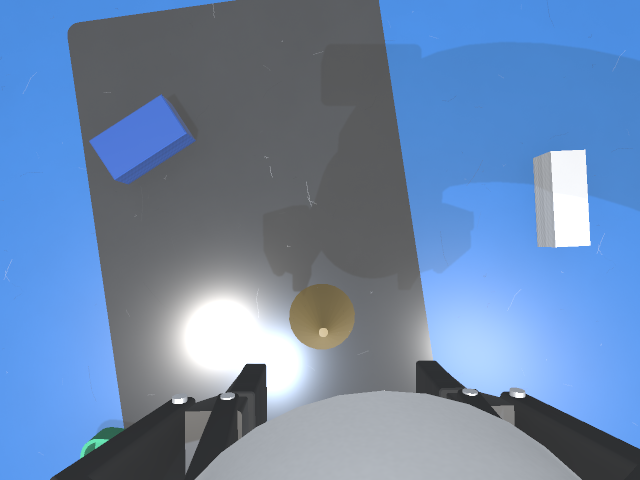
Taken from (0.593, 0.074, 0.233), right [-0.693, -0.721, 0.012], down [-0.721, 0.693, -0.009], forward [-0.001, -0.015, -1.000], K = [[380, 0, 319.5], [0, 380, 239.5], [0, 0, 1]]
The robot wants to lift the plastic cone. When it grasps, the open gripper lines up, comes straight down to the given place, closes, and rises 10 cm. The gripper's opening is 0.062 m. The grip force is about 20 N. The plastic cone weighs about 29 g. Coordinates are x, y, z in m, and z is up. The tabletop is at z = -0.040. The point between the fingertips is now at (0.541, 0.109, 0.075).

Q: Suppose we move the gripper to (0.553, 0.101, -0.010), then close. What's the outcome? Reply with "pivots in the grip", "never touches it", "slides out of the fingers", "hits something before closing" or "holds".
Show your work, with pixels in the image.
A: Open fingertips: (280, 317) and (376, 316)
Their height above the table: 0.030 m
Way in: clear.
The fingers overlap it by 0.019 m from their tips.
Width at the pads: 0.020 m
Once gripped, the pads press on it about 25° from head-on.
Weight: about 29 g
Center of mass: (322, 320), 0.002 m horizontally from the middle of where it's gripped
The pads can hold that.
Answer: holds

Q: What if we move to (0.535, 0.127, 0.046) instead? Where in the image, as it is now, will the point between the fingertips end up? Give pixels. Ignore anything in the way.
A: (318, 402)

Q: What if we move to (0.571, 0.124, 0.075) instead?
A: (264, 364)

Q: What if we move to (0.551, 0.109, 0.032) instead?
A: (322, 345)

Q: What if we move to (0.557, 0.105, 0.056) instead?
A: (321, 345)

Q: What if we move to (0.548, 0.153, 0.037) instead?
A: (263, 412)

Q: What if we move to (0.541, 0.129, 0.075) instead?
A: (306, 424)
